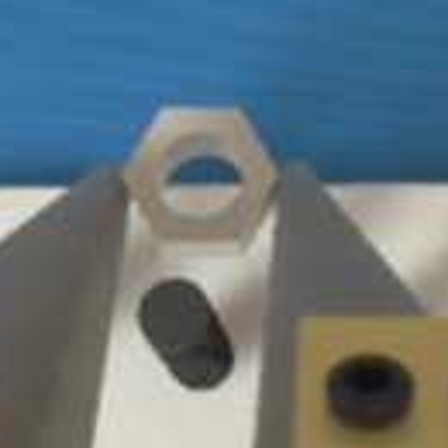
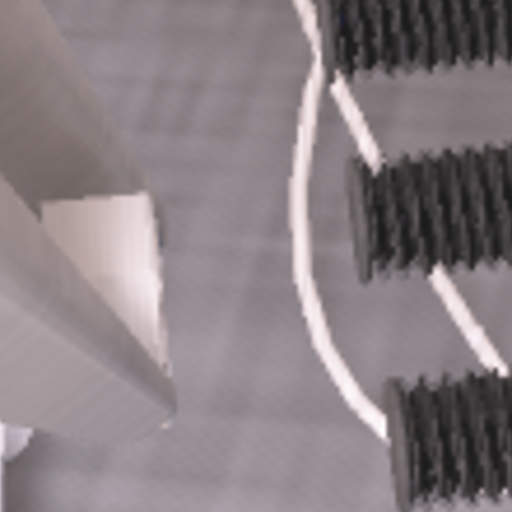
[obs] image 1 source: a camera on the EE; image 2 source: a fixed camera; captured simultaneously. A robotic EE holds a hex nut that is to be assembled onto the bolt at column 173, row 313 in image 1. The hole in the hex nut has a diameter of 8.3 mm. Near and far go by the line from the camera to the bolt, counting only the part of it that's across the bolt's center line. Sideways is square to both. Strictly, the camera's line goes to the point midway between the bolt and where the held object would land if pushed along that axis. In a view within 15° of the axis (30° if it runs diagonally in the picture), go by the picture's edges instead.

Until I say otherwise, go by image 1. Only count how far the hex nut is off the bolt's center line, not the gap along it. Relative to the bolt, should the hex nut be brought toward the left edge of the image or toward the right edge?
It should be brought toward the left edge.
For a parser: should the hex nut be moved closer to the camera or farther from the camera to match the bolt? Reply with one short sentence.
It should be moved closer to the camera.
